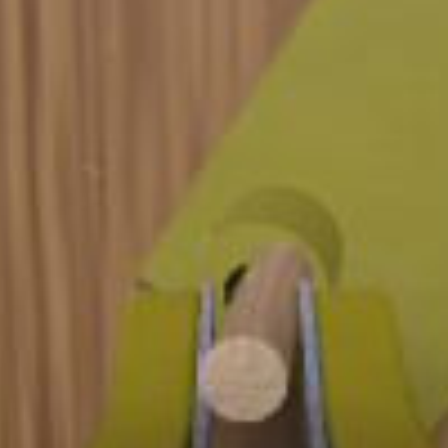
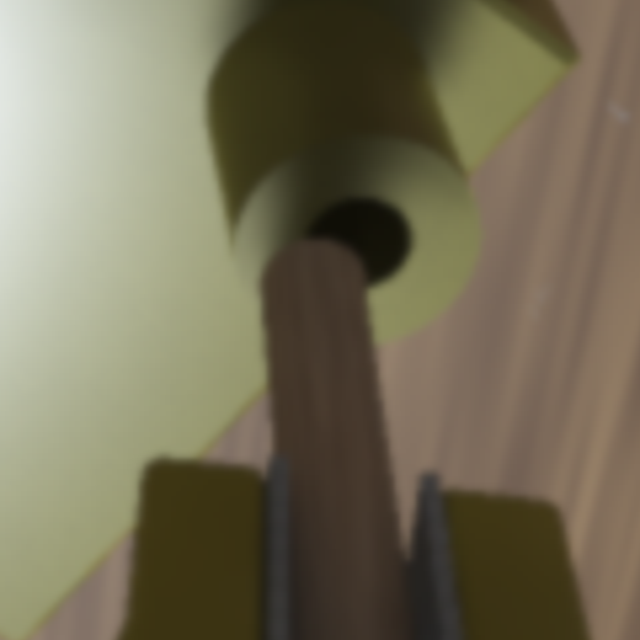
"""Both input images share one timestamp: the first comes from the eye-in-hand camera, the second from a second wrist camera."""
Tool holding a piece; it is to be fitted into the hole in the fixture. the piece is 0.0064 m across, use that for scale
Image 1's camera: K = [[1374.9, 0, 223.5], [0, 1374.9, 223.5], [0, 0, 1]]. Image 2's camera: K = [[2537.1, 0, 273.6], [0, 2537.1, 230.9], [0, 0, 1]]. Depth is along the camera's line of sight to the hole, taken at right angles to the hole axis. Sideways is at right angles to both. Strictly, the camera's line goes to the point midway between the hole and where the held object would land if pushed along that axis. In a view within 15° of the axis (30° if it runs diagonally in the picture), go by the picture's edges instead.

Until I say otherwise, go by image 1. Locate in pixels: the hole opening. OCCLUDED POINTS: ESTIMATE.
[255, 294]
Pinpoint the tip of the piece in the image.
[279, 272]
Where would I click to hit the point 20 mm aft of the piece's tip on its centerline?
[263, 318]
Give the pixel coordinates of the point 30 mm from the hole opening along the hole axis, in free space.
[202, 400]
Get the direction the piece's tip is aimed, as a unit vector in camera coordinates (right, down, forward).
[0.11, -0.16, 0.98]
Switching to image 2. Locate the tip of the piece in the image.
[312, 282]
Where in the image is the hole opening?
[358, 244]
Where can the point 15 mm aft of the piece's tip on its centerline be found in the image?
[330, 443]
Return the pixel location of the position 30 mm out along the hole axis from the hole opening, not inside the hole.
[449, 557]
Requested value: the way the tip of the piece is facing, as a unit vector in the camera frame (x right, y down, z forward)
[-0.05, -0.58, 0.81]
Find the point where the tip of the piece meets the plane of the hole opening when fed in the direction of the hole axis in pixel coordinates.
[311, 278]
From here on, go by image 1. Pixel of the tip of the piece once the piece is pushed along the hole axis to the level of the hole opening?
[280, 271]
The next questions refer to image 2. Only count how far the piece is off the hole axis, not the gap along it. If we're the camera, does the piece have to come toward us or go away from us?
toward us
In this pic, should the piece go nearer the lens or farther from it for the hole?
Nearer
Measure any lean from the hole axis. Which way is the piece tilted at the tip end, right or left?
Right
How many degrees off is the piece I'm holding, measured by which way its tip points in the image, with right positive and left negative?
5°
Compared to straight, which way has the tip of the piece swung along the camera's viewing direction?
Toward the camera
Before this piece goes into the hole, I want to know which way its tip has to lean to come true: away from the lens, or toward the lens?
Away from the lens
